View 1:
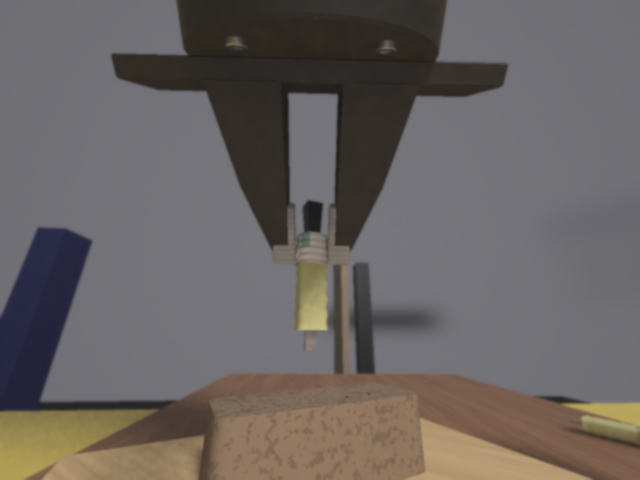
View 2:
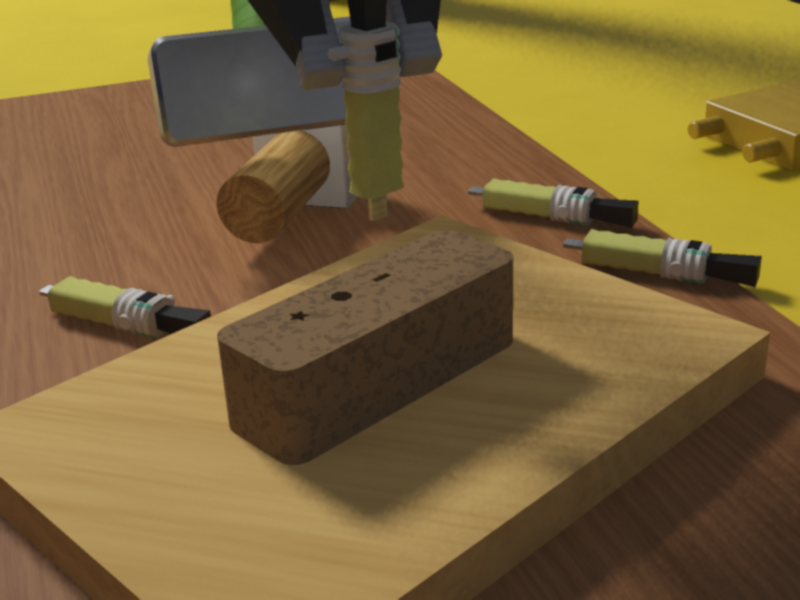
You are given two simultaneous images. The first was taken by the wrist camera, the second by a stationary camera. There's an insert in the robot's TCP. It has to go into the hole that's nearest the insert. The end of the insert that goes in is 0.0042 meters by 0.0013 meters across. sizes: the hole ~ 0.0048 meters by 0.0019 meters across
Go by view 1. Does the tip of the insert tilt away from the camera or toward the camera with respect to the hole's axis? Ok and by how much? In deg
0°
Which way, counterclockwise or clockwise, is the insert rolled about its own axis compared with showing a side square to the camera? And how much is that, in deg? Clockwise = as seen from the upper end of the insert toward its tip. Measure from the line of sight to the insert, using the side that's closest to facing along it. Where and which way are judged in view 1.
Unclear from this view: probably between 3° counterclockwise and 43° counterclockwise. A closer look or another angle would help.
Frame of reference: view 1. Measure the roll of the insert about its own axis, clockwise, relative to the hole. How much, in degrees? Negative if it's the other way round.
4
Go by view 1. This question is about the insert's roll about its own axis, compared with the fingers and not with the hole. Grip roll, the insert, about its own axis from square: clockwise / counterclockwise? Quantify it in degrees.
21° counterclockwise
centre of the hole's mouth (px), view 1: (309, 400)
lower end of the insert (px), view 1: (310, 351)
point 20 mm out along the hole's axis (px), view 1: (310, 336)
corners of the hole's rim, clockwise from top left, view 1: (301, 400), (314, 399), (317, 400), (304, 401)
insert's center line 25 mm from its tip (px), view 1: (311, 280)
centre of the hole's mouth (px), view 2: (381, 277)
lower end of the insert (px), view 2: (378, 217)
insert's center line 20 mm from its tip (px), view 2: (374, 133)
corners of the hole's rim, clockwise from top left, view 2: (371, 279), (385, 272), (391, 275), (376, 282)
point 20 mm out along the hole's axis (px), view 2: (376, 197)
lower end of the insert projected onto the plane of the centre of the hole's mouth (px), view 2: (381, 277)
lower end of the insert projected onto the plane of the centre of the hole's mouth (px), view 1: (309, 400)
